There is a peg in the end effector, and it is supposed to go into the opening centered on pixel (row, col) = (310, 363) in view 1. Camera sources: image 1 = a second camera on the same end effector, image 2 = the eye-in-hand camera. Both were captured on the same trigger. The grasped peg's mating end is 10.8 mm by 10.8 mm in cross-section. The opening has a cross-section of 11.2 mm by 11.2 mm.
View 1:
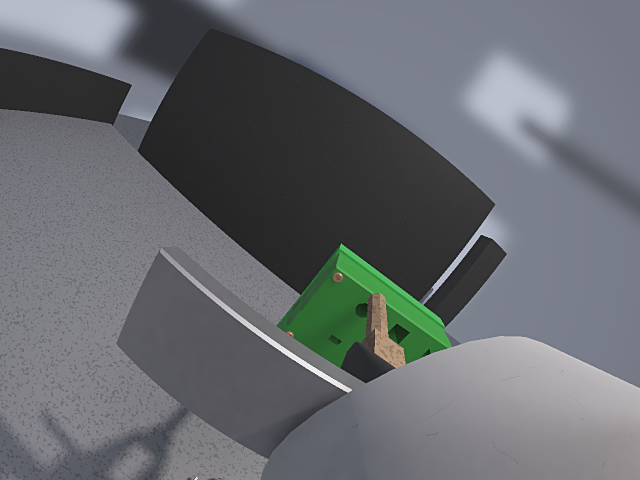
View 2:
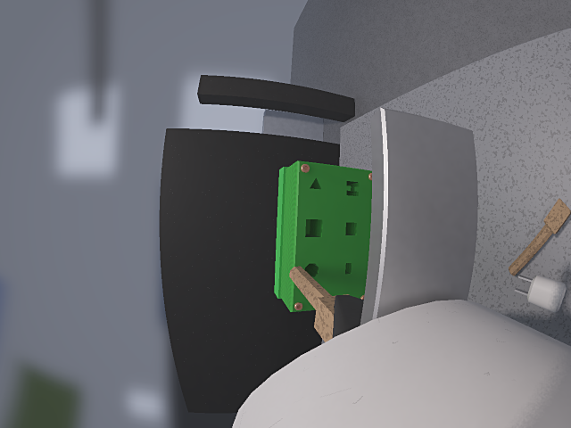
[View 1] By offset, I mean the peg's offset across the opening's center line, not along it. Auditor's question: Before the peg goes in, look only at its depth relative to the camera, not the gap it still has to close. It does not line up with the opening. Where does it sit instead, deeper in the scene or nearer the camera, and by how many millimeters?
Nearer the camera, 9.9 mm

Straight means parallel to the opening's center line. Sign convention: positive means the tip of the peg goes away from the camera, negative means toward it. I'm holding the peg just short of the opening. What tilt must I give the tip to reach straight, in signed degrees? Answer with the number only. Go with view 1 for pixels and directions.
-3

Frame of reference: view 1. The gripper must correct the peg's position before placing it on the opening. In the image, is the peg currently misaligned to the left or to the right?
To the right

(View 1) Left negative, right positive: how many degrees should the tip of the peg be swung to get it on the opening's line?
-3°

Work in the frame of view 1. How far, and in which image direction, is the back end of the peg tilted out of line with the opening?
3° to the left

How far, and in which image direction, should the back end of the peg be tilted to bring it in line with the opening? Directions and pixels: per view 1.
3° to the right
